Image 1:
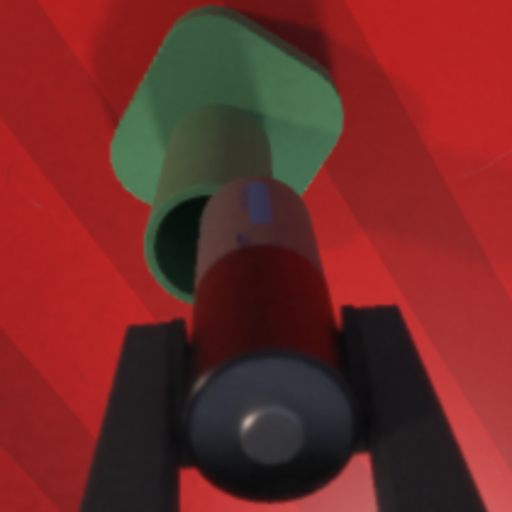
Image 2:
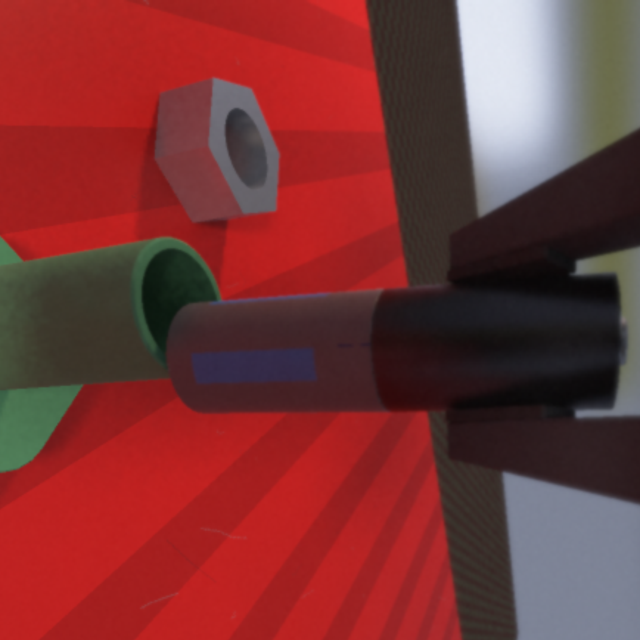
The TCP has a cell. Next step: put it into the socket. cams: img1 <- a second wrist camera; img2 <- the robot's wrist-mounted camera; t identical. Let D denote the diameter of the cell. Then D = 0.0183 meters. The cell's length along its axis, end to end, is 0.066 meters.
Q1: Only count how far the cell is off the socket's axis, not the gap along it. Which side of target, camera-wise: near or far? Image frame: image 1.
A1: Near.
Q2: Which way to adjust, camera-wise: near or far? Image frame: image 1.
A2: Far.
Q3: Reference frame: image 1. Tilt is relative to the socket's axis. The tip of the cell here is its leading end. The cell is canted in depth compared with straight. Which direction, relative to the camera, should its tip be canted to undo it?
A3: Toward the camera
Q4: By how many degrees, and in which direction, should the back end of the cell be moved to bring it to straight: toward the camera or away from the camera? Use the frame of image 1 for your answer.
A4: 3°, away from the camera
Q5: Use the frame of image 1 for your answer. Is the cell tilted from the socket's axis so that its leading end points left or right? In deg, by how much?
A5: 1° left
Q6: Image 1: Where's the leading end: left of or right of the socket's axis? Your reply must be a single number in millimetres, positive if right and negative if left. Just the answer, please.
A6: 7
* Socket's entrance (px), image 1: [210, 248]
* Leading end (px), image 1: [256, 229]
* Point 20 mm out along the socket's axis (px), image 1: [205, 301]
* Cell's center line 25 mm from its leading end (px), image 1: [260, 285]
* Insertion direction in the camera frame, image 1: [-0.04, -0.45, 0.89]
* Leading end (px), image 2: [200, 359]
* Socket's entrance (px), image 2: [184, 308]
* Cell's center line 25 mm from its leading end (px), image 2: [338, 353]
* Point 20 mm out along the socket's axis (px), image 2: [292, 295]
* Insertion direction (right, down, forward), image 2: [-0.94, 0.02, 0.35]
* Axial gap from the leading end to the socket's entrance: 1 mm
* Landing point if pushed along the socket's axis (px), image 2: [197, 359]
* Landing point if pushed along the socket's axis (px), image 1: [256, 227]
